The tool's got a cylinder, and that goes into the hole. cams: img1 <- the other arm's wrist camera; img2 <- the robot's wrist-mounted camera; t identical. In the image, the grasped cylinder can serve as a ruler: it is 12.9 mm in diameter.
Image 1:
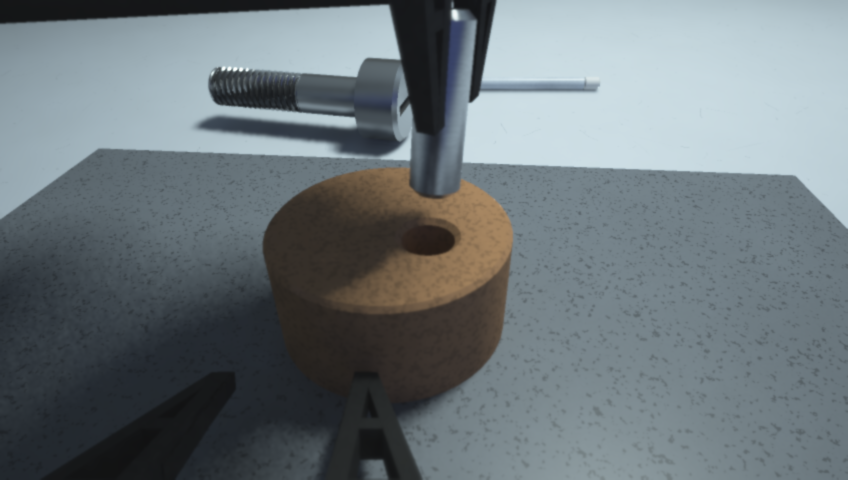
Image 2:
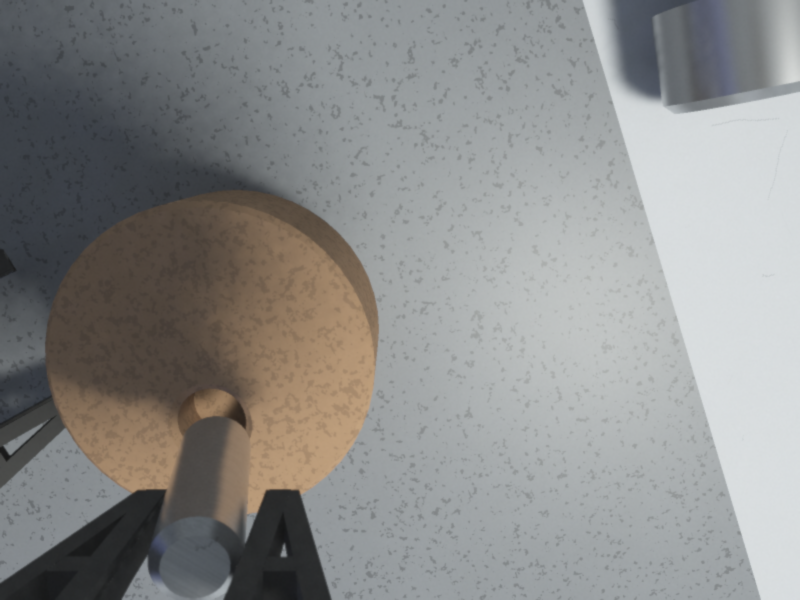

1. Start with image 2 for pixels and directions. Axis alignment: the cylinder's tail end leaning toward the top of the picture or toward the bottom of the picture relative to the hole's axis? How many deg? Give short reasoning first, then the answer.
Tip at (216,444)
30 mm back along its center line: (203,522)
If it were straight, that would be at (168,524)
The difference has a component of 1.3 px toward the top of the picture
At about 6.08 px/mm, that's 1.3 / 6.08 = 0.2 mm
Its tail end leans asin(0.2 / 30) = 0° that way
Answer: 0 degrees

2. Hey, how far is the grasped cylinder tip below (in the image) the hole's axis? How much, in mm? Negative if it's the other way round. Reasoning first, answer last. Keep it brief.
Tip at (216,444), hole at (210,424)
Gap along the axis ≈ 11.0 mm
Pushed straight in, it lands at (229,423)
Its miss has a component of 0.7 px toward the top of the picture
Scale that way ≈ 4.62 px/mm
Offset = 0.7 / 4.62 = 0.2 mm
Answer: -0.2

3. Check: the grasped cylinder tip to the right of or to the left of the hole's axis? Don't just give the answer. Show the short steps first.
Tip at (216,444), hole at (210,424)
Gap along the axis ≈ 11.0 mm
Pushed straight in, it lands at (229,423)
Its miss has a component of 19.2 px to the right
Scale that way ≈ 4.89 px/mm
Offset = 19.2 / 4.89 = 3.9 mm
Answer: Right

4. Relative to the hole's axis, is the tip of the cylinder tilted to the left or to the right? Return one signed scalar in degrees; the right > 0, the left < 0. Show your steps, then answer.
Tip at (216,444)
30 mm back along its center line: (203,522)
If it were straight, that would be at (168,524)
The difference has a component of 34.1 px to the right
At about 6.64 px/mm, that's 34.1 / 6.64 = 5.1 mm
Its tail end leans asin(5.1 / 30) = 10° that way, so its tip points to the left
Answer: -10
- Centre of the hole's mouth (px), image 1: (428,235)
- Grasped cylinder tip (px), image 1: (434,192)
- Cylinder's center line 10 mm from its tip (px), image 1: (436,153)
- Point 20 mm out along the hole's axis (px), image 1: (427,167)
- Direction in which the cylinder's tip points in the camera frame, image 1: [-0.06, 0.89, 0.45]
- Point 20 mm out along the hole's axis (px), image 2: (182,466)
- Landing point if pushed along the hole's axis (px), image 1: (433,227)

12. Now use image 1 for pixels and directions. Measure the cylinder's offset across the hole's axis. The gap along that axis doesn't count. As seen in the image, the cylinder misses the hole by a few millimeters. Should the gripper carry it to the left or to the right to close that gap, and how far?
To the left, 1.6 mm
